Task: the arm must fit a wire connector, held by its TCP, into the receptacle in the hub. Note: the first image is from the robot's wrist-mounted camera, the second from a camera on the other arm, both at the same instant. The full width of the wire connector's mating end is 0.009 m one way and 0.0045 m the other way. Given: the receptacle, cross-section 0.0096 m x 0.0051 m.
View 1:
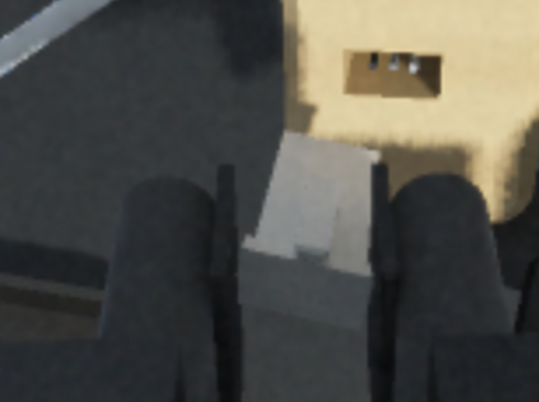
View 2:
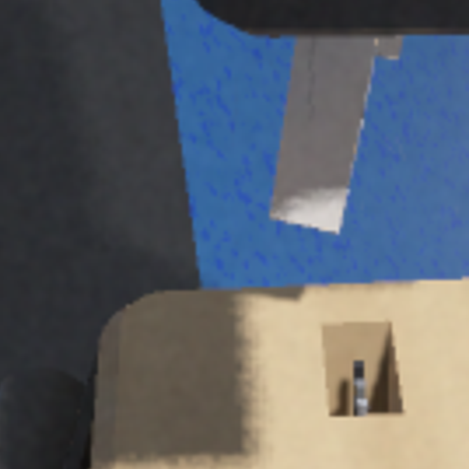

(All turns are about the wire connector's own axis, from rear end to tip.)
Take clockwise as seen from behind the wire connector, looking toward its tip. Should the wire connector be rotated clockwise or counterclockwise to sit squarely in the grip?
Counterclockwise
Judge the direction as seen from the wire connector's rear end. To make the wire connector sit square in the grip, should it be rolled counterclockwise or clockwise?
Counterclockwise
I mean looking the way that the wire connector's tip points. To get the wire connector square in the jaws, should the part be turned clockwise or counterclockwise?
Counterclockwise
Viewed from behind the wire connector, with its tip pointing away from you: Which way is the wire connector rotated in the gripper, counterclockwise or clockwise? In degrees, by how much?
Clockwise, 12 degrees
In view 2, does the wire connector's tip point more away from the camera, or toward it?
Away
